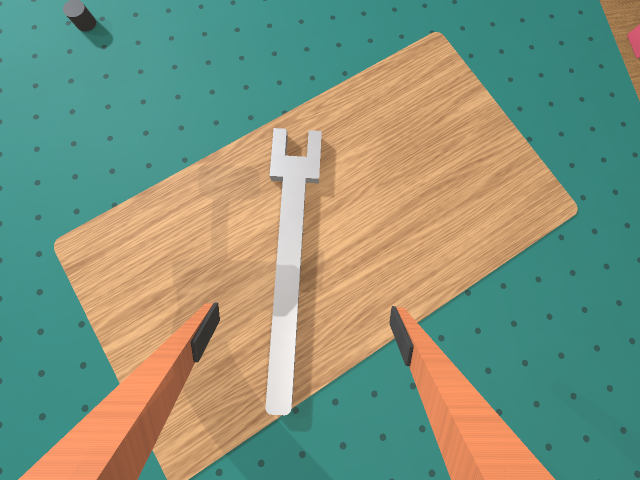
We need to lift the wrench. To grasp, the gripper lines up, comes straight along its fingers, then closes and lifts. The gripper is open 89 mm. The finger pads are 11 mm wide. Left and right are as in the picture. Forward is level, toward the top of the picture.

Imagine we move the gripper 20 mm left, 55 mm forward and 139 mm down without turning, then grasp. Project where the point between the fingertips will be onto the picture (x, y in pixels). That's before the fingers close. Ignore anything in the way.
(289, 247)

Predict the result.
It's held firmly, and lifts cleanly.

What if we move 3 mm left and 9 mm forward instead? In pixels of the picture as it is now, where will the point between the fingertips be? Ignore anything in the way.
(300, 295)

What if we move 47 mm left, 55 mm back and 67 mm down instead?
(241, 384)

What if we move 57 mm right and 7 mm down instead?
(409, 311)

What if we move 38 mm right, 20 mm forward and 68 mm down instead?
(356, 279)

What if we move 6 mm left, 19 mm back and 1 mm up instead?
(293, 351)

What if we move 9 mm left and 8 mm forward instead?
(288, 297)

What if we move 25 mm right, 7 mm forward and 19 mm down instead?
(349, 297)

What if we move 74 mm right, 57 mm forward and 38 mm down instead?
(414, 223)
